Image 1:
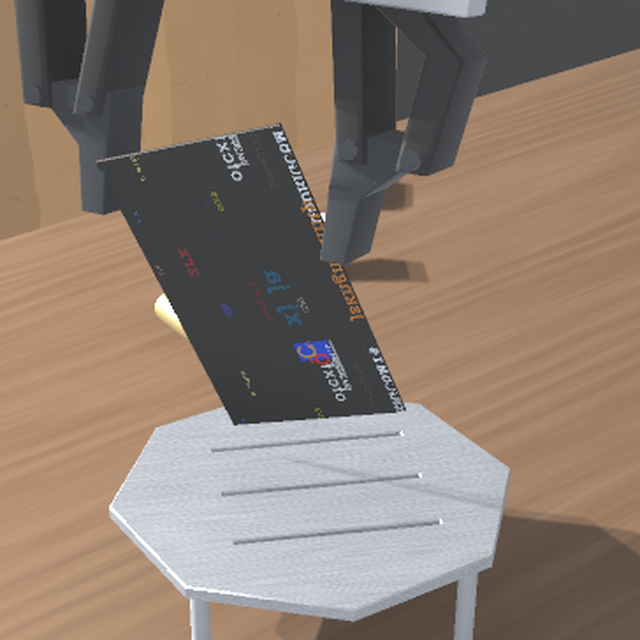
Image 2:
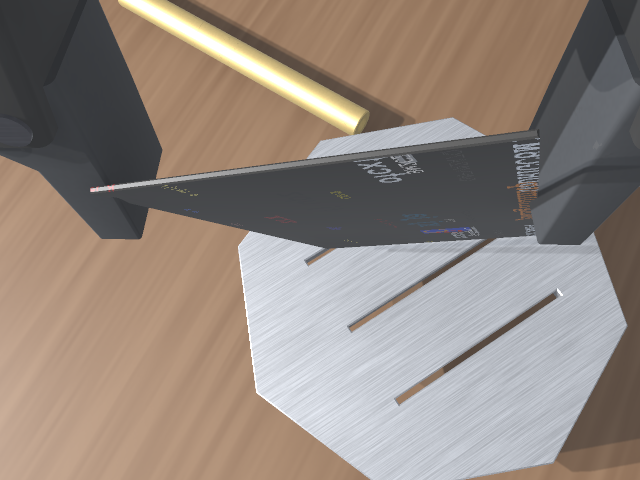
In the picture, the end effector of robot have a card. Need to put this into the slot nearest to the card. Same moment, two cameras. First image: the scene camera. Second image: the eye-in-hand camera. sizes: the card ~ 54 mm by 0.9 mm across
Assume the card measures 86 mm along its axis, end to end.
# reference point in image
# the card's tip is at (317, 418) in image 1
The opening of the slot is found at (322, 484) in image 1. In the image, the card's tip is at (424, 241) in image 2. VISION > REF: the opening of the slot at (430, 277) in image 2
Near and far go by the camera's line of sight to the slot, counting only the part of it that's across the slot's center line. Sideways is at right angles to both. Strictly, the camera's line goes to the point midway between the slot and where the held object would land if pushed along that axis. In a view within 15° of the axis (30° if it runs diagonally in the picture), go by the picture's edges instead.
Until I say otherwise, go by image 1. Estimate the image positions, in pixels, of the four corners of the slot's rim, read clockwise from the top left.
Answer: (224, 492), (416, 473), (418, 477), (225, 495)

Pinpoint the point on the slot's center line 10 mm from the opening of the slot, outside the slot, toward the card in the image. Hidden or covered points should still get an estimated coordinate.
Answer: (322, 453)

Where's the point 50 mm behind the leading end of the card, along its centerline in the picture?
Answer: (244, 266)

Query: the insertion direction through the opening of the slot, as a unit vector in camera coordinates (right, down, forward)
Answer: [0.01, 0.83, 0.56]

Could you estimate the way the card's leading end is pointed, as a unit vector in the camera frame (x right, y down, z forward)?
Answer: [0.39, 0.73, 0.57]

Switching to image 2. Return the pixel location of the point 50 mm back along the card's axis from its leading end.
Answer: (369, 213)

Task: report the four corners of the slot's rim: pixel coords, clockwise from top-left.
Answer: (350, 325), (503, 226), (507, 231), (353, 330)

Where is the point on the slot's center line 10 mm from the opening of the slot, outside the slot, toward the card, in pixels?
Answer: (435, 267)

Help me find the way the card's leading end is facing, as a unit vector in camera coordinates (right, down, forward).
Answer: [0.37, 0.10, 0.92]

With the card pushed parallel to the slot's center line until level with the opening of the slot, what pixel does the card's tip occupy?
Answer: (416, 260)

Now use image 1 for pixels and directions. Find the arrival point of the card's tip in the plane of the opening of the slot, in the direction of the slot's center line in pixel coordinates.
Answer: (317, 472)

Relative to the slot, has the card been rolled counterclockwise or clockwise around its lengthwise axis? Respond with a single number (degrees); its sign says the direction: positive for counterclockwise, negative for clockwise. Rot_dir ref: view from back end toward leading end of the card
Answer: -33.5

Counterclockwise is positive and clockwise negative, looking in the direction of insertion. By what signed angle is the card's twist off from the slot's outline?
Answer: -33.5°

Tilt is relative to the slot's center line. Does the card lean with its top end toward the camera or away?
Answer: toward

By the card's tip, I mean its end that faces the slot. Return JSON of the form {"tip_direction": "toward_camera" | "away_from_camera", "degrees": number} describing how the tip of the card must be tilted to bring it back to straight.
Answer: {"tip_direction": "toward_camera", "degrees": 4.5}

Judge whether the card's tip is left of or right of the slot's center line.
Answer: left

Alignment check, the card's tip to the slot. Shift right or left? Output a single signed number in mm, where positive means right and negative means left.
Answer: 1.4

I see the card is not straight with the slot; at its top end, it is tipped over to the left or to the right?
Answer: It is tipped to the left.

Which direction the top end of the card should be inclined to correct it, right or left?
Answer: It should be inclined to the right.

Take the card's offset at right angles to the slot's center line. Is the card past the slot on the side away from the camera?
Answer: Yes

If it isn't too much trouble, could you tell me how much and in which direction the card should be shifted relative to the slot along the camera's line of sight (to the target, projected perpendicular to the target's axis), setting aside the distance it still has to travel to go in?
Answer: 6.1 mm toward the camera

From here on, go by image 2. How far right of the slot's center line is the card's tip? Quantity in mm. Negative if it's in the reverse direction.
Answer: -5.6

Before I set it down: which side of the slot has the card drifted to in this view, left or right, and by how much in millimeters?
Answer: Left, 5.6 millimeters
